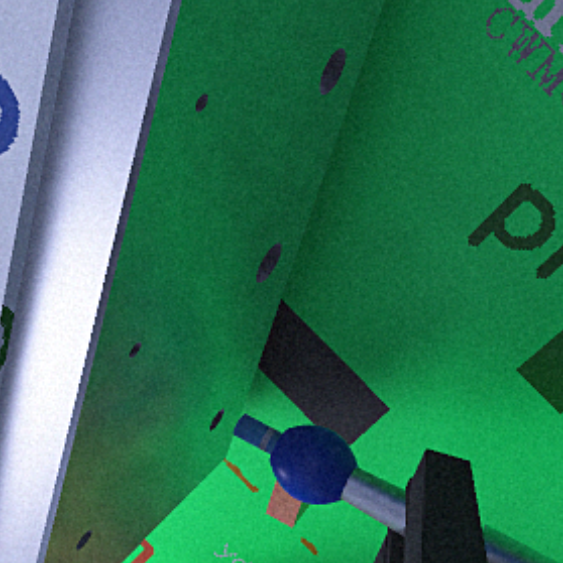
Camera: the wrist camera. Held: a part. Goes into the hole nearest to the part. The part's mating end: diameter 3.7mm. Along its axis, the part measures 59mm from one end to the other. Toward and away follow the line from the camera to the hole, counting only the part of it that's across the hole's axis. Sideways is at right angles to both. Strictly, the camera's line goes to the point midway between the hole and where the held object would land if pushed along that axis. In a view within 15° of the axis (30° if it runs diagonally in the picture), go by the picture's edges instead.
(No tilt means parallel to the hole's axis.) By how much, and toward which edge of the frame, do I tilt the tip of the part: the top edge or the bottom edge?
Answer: 2° toward the top edge

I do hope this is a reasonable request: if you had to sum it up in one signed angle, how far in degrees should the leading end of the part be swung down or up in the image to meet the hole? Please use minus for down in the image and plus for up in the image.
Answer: +2°

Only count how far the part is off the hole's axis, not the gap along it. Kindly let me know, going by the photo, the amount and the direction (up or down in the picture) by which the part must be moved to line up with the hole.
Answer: Down, 1.1 mm

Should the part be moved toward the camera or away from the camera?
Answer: away from the camera

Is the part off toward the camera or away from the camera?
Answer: toward the camera
